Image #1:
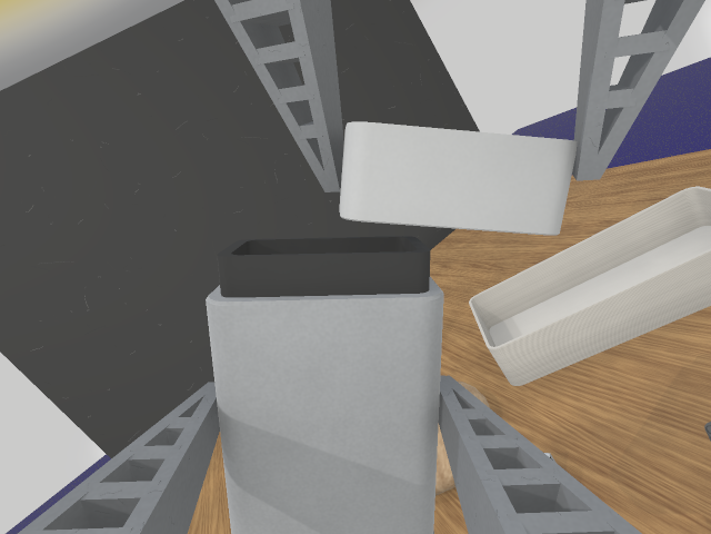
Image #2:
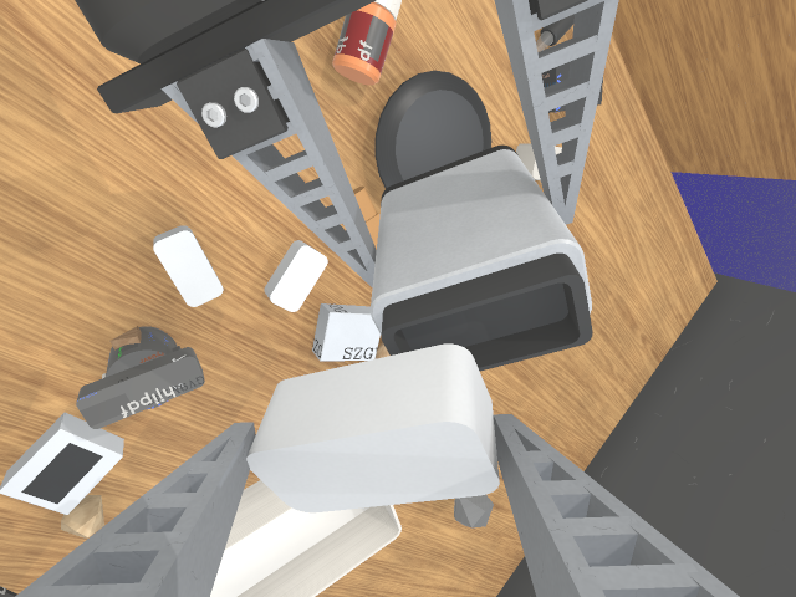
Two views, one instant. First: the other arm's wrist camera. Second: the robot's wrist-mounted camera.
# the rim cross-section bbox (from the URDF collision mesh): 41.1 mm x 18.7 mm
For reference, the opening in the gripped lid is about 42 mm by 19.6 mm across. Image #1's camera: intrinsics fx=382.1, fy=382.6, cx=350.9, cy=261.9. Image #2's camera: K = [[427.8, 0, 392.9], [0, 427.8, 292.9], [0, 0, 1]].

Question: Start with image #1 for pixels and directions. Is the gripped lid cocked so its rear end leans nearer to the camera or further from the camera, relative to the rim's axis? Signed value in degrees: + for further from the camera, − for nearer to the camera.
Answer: 1

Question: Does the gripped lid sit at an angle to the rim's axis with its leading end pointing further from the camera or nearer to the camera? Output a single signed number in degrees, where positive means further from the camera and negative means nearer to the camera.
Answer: -1

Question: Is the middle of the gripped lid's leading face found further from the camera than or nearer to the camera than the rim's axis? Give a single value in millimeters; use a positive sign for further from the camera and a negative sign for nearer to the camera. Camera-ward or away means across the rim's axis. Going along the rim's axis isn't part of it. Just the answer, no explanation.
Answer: 8.3

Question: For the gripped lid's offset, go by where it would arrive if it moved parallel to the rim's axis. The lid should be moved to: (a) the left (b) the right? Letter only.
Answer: a

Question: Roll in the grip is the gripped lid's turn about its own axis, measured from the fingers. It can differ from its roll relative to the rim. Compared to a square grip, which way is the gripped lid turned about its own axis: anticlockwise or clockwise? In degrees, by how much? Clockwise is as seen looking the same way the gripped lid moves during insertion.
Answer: 22° anticlockwise
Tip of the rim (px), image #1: (325, 245)
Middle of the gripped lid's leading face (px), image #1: (441, 221)
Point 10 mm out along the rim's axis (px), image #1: (324, 196)
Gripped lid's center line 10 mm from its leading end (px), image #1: (447, 175)
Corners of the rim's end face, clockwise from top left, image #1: (212, 256), (239, 239), (414, 235), (433, 252)
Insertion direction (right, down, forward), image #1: [0.02, 0.97, 0.23]
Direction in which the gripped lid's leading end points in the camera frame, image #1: [-0.08, 0.97, 0.23]
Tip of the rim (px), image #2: (486, 336)
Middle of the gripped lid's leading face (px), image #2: (381, 397)
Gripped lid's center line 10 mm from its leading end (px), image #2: (374, 436)
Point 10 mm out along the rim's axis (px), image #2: (494, 372)
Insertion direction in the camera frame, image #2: [0.02, -0.58, 0.82]
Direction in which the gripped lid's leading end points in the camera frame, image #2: [0.11, -0.60, 0.79]
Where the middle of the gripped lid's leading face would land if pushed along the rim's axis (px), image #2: (381, 383)
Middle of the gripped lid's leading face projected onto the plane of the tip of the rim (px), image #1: (440, 238)

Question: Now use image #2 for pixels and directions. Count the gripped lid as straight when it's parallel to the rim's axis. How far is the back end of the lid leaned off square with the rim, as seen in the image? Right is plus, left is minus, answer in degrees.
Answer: -5°

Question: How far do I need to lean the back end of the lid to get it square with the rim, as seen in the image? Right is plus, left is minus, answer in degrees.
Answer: 5°

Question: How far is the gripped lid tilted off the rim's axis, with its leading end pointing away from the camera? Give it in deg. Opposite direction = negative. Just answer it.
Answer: -1

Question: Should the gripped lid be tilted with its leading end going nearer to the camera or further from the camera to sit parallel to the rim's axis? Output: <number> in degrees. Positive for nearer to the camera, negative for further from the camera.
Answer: -1
